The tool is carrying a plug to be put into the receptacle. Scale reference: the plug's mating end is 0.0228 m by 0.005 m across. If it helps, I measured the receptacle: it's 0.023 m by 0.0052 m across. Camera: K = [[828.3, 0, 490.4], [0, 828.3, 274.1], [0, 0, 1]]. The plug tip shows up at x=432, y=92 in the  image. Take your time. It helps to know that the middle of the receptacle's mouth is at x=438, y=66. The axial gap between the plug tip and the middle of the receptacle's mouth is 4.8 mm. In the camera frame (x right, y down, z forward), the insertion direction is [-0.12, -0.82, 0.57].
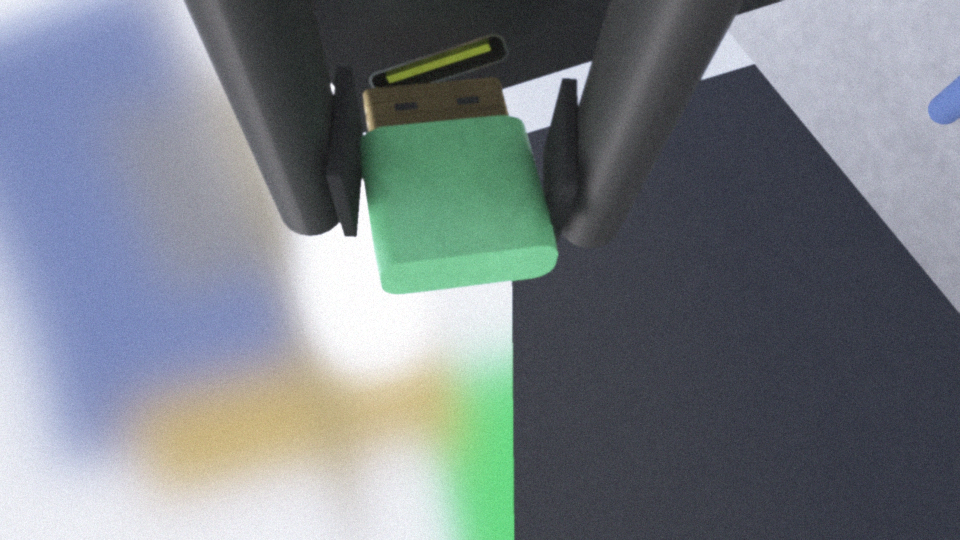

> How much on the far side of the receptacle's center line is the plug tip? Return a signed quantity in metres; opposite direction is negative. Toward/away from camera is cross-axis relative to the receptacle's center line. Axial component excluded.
0.001
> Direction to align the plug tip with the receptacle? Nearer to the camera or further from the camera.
Nearer
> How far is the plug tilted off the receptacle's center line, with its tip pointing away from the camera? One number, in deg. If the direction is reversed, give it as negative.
-5
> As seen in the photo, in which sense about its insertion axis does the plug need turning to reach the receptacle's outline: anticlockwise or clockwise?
anticlockwise
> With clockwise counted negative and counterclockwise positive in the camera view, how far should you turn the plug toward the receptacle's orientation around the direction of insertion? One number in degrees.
+21°
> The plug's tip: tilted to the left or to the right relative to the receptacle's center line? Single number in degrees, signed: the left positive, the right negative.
4
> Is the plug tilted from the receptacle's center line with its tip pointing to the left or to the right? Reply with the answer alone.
Left
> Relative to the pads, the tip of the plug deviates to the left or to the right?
Left
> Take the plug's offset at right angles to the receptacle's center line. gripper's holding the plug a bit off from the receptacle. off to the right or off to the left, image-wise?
to the left
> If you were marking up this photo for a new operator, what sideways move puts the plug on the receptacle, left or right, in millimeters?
Right, 1 mm
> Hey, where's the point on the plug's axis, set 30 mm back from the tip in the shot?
x=464, y=242
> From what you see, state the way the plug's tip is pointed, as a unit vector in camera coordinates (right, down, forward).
[-0.19, -0.85, 0.49]
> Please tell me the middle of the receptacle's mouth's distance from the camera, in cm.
14.4 cm
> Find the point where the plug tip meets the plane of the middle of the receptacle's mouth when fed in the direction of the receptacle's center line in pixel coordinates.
x=430, y=72
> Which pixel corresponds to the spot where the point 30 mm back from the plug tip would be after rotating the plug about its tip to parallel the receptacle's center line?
x=448, y=235
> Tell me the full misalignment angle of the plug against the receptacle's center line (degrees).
6 deg
